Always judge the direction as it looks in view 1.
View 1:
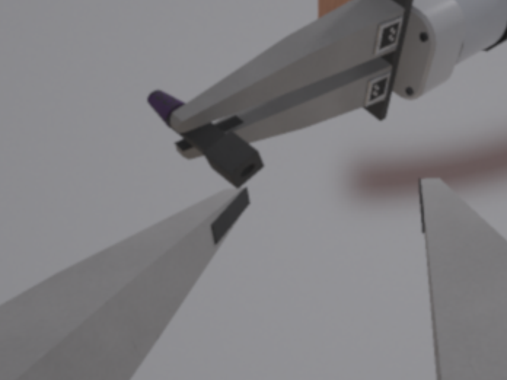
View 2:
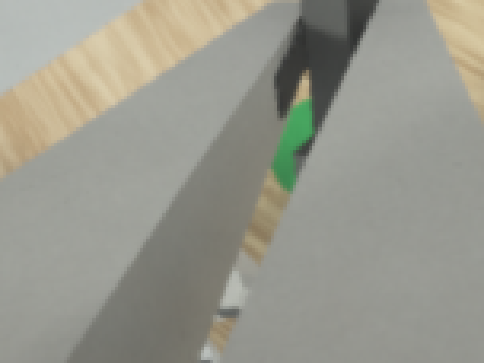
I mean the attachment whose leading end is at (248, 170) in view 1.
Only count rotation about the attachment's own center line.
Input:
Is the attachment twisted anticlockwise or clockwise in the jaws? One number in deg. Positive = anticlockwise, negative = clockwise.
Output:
14
